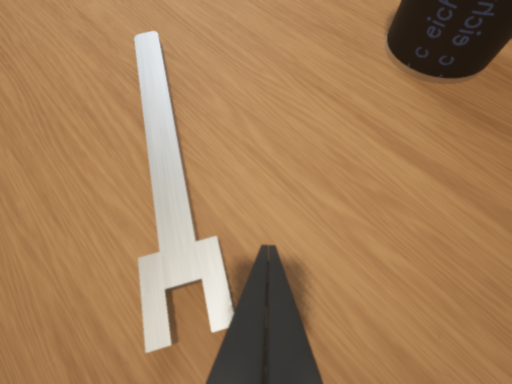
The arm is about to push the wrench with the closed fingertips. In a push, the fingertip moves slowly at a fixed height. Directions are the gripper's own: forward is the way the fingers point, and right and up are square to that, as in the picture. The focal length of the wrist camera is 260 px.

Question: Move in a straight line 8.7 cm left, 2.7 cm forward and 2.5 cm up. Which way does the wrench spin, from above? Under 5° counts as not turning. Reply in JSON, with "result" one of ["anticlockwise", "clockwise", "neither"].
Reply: {"result": "clockwise"}

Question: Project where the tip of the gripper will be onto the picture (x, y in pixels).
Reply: [123, 183]

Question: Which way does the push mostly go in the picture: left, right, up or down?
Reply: left

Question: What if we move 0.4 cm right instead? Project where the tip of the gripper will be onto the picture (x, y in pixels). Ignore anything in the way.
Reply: [276, 251]

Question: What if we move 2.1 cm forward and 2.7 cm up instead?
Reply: [269, 186]
